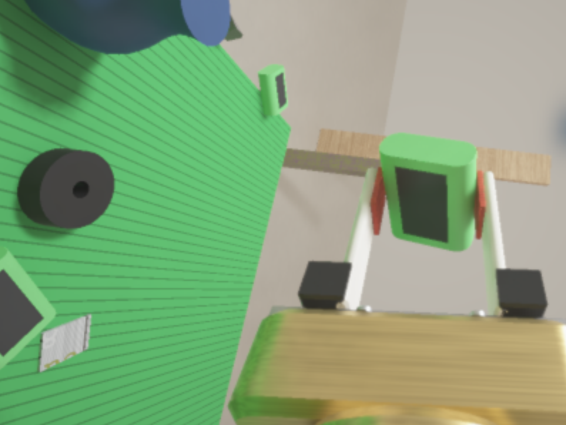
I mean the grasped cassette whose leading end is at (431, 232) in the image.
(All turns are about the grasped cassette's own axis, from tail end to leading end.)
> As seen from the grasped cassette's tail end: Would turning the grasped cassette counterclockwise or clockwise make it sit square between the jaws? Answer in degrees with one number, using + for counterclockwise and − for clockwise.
17

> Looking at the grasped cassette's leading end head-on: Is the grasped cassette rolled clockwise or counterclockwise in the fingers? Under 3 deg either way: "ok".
Counterclockwise
